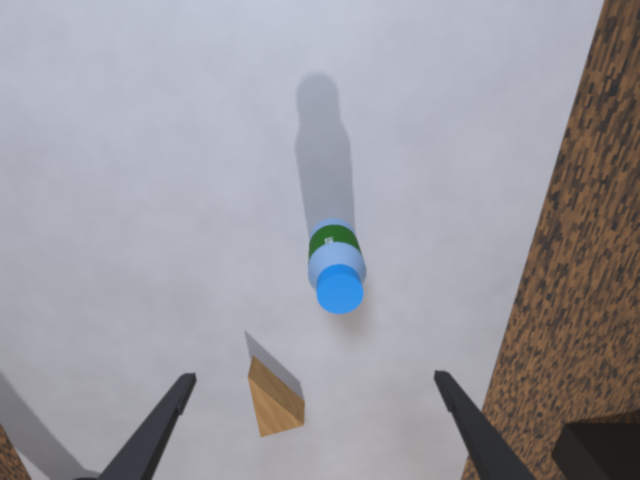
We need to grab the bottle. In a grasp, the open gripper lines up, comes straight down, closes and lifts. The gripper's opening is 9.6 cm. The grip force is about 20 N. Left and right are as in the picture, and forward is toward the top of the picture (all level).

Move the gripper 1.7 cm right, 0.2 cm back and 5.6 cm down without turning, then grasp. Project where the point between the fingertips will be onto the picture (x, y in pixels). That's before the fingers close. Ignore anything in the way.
[344, 300]

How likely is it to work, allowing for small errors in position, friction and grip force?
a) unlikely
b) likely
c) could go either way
a
